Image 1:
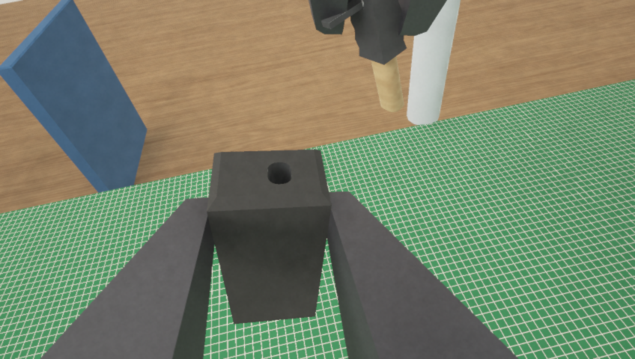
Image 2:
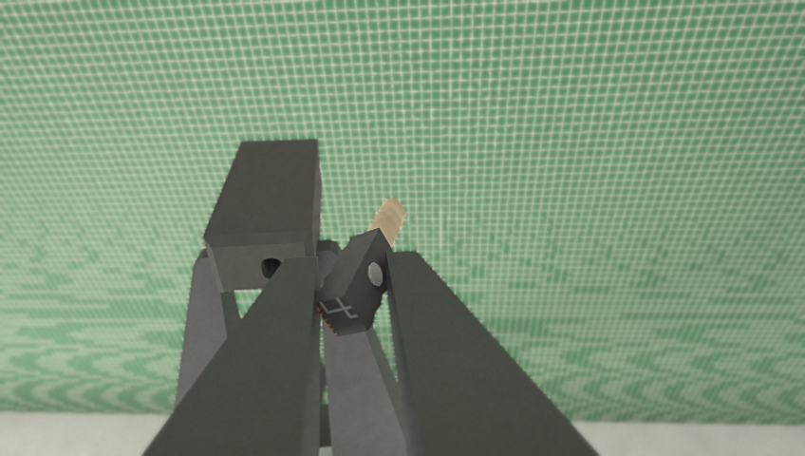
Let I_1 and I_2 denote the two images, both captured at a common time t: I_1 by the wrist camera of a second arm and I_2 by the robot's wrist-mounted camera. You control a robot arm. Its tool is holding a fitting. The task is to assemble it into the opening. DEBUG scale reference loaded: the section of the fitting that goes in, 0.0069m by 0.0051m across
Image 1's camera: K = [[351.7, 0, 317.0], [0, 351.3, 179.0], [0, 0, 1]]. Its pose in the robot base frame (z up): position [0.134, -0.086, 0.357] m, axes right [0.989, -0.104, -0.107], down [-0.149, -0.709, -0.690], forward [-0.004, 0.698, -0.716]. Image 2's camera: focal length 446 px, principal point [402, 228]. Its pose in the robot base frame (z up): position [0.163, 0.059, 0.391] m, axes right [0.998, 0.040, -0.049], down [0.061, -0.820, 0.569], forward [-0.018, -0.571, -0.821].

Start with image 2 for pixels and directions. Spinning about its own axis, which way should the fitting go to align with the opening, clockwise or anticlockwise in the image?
It should go clockwise.

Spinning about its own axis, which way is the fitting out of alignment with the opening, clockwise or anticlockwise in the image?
It's out anticlockwise.

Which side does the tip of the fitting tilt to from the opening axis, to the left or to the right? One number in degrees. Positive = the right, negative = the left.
+21

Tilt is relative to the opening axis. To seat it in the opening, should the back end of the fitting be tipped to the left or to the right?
right

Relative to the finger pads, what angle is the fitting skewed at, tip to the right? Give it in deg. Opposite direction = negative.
+21

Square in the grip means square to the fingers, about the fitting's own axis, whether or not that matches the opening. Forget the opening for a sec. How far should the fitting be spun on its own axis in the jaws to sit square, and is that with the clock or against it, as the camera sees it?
29 degrees with the clock

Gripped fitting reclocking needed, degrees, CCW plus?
-29°

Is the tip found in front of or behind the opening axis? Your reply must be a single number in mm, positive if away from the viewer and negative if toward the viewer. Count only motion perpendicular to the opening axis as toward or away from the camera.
-24

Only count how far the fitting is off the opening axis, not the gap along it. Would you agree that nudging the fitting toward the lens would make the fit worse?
Yes

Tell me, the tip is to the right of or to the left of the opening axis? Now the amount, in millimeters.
right, 32 mm

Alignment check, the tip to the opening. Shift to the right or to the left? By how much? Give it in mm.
left, 32 mm
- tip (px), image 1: [392, 105]
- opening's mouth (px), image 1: [279, 172]
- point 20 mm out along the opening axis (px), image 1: [278, 103]
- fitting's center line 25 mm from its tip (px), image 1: [376, 22]
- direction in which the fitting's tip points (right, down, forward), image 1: [0.30, 0.65, 0.70]
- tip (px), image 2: [394, 209]
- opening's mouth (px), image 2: [272, 268]
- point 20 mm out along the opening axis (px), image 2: [263, 322]
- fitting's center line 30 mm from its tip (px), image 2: [355, 287]
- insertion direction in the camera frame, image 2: [-0.13, -0.57, 0.81]
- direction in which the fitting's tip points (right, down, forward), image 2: [0.25, -0.55, 0.80]
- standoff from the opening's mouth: 5 mm
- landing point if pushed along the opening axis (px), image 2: [392, 198]
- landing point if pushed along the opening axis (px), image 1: [388, 120]

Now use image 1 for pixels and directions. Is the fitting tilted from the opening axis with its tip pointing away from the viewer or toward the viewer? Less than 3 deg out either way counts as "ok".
away

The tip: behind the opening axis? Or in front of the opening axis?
behind

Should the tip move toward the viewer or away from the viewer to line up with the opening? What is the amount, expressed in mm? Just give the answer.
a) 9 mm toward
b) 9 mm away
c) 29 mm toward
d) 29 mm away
c
